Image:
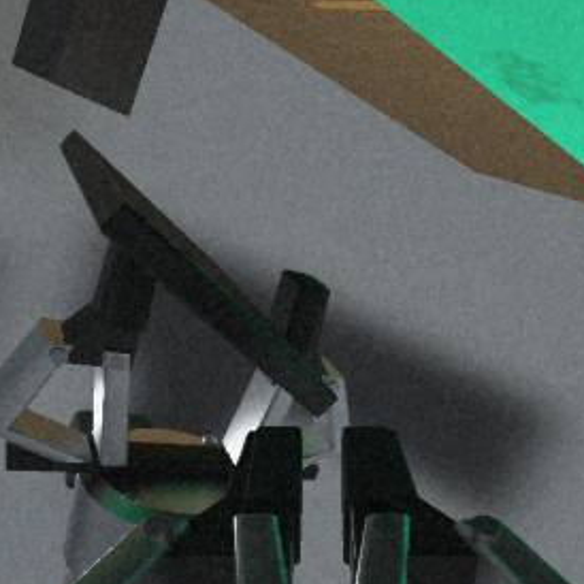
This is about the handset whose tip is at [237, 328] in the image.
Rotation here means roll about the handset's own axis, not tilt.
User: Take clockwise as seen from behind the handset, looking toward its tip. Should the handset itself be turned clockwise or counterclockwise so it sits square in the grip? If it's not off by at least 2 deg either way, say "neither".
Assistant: Clockwise
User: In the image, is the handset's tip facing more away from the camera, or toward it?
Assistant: Toward
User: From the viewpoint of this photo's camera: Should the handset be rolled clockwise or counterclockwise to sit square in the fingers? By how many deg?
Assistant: Counterclockwise, 30.7 deg
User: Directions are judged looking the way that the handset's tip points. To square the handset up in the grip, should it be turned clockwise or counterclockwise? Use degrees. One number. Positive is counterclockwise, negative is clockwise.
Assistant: -30.7
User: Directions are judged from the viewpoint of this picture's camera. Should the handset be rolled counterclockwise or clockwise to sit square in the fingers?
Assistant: Counterclockwise
